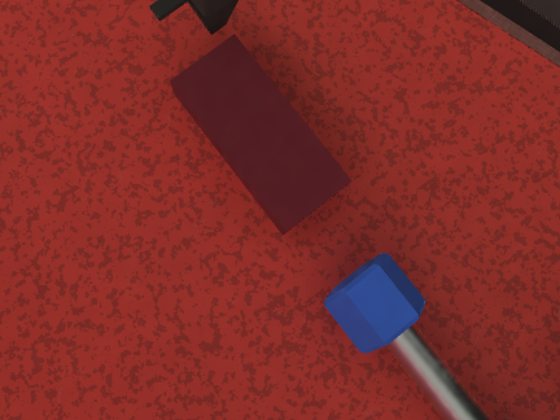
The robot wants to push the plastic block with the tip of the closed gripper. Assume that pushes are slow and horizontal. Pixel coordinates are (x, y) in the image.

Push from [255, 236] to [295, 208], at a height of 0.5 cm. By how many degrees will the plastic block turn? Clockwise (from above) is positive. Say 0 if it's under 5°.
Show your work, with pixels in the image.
In the image, it goes mostly right.
The center of mass is at [258, 135].
The push's line passes below the center of mass.
Pushing right, below the center of mass, turns it counterclockwise.
Answer: -19
